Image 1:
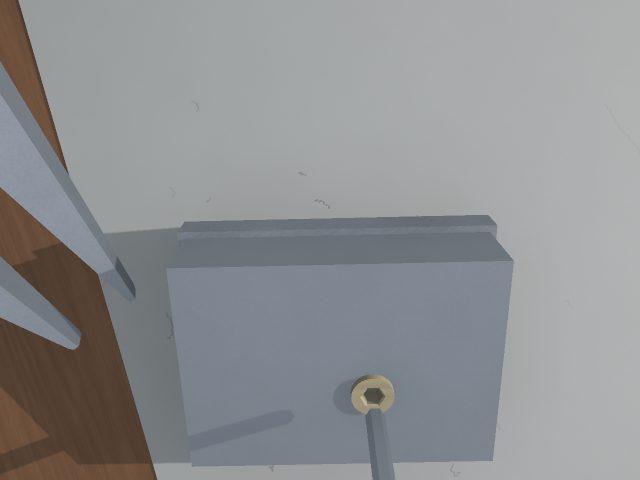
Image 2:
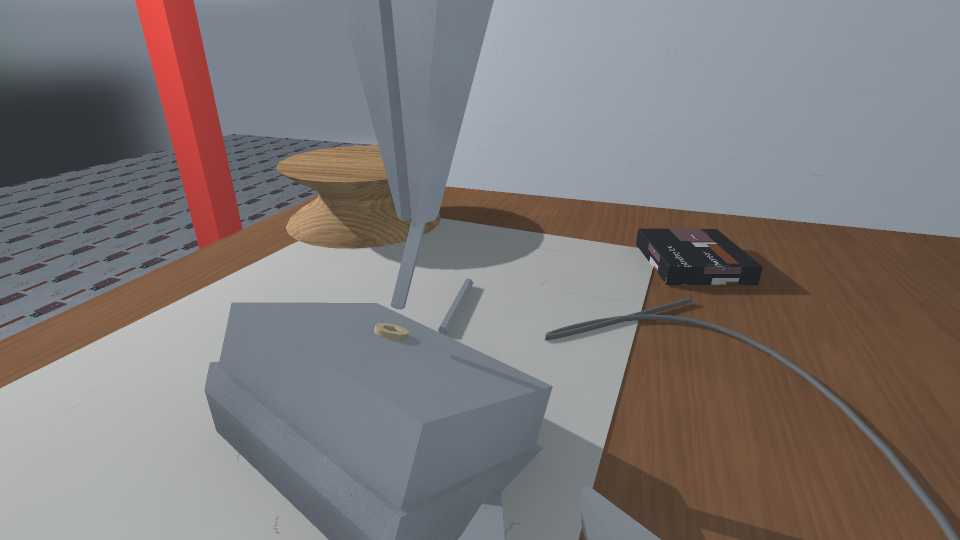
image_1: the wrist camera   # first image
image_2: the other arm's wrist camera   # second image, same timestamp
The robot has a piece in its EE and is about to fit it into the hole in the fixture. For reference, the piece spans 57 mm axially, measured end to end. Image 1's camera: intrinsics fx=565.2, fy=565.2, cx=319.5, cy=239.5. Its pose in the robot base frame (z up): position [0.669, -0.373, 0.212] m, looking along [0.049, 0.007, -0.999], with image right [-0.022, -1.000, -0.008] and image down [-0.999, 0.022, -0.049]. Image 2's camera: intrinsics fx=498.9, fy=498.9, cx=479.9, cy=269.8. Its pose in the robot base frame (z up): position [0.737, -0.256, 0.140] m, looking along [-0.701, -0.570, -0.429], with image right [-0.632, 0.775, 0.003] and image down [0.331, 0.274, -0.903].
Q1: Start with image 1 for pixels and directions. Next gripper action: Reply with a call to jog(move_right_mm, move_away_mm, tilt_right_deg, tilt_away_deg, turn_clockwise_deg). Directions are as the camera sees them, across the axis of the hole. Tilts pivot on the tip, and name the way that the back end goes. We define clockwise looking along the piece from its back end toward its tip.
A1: jog(0.1, 0.2, 0, 0, 0)

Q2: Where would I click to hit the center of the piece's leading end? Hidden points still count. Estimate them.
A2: [374, 414]

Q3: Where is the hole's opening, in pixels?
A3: [372, 397]

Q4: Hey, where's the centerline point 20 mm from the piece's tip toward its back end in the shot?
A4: [381, 464]

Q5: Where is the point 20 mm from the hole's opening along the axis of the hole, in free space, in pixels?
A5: [379, 442]

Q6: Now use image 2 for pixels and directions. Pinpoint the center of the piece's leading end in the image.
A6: [397, 307]

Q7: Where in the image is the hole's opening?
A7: [392, 328]

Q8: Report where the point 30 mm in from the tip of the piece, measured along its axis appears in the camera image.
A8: [416, 232]

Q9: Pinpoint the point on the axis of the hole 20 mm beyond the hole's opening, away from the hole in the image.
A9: [404, 279]

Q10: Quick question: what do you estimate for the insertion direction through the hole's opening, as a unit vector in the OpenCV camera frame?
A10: [-0.25, 0.96, 0.11]

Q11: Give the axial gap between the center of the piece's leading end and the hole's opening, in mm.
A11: 9 mm

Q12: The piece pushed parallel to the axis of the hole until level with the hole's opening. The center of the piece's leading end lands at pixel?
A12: [392, 328]

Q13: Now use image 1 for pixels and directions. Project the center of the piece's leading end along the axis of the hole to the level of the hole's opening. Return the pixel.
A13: [372, 396]
